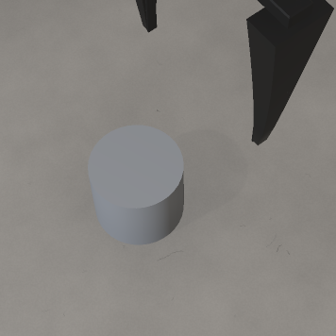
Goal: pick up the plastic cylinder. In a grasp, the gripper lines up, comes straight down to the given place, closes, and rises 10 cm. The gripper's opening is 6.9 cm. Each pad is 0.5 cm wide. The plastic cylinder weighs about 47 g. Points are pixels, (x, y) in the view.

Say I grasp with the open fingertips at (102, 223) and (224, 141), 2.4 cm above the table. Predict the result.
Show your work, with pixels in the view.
Way in: clear.
The fingers overlap it by 1.4 cm from their tips.
Width at the pads: 3.9 cm
Once gripped, the pads press on it about 20° from head-on.
Weight: about 47 g
Center of mass: (137, 185), 0.8 cm horizontally from the middle of where it's gripped
The pads can hold that.
Answer: It's held firmly, and lifts cleanly.
